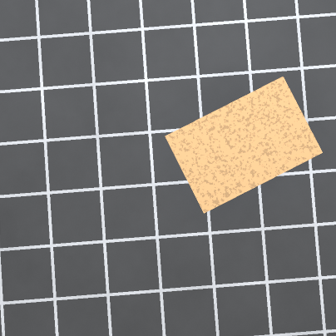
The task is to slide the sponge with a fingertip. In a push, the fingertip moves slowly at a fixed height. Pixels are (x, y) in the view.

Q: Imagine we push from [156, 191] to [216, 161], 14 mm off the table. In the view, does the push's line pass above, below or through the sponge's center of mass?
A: Through it

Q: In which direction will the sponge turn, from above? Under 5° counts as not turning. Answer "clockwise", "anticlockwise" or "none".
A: none
